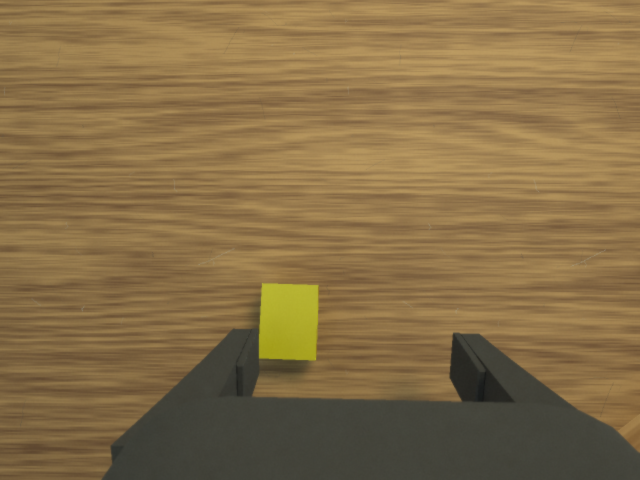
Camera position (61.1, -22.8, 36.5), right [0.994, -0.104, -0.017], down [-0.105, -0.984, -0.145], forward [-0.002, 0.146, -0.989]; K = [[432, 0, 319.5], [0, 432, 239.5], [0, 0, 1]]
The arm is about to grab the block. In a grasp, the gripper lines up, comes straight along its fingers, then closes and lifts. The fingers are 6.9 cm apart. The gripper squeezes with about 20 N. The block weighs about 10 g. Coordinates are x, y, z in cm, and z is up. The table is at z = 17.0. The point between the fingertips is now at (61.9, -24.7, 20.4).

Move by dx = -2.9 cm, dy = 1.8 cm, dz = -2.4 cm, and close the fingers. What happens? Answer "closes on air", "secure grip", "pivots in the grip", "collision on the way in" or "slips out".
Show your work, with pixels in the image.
Open fingertips: (196, 309) and (359, 312)
Their height above the table: 1.1 cm
Way in: clear.
The fingers overlap it by 1.0 cm from their tips.
Width at the pads: 2.3 cm
Once gripped, the pads press on it head-on.
Weight: about 10 g
Center of mass: (290, 320)
The pads can hold that.
Answer: secure grip
